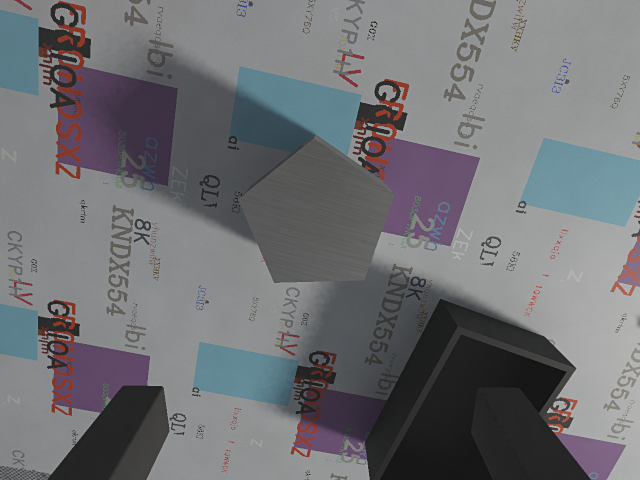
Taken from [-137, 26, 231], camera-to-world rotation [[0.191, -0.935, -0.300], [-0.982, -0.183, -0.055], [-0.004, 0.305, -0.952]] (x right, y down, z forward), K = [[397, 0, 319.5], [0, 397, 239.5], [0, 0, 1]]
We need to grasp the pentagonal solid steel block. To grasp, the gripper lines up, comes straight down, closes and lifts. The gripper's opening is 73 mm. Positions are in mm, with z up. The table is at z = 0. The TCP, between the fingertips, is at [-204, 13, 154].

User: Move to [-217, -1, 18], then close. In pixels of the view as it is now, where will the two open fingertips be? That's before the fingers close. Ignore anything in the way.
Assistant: [278, 263] and [405, 264]

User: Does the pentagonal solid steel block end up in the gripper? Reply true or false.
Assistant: false

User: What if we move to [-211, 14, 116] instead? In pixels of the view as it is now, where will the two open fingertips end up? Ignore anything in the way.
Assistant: [205, 346] and [424, 347]

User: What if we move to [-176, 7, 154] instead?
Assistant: [205, 312] and [541, 314]

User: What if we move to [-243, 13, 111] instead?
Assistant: [202, 412] and [398, 413]

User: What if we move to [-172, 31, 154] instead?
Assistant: [95, 274] and [441, 275]
